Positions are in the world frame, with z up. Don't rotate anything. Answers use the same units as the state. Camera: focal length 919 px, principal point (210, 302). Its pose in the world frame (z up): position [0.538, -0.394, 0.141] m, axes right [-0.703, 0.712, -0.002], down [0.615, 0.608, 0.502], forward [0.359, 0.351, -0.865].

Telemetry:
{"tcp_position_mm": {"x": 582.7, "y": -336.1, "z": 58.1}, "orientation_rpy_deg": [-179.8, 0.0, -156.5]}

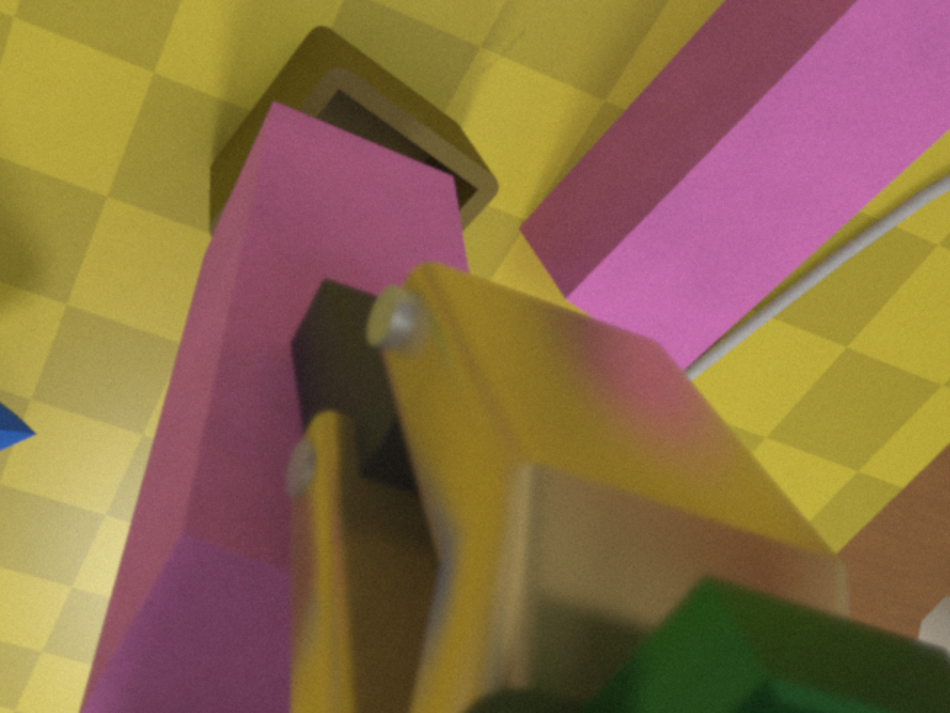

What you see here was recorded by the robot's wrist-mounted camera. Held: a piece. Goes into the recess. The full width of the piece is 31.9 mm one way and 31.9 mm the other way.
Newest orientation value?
[-179.8, 0.0, -156.5]

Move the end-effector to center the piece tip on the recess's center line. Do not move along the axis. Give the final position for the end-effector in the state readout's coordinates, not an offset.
{"x": 580.9, "y": -327.8, "z": 58.1}
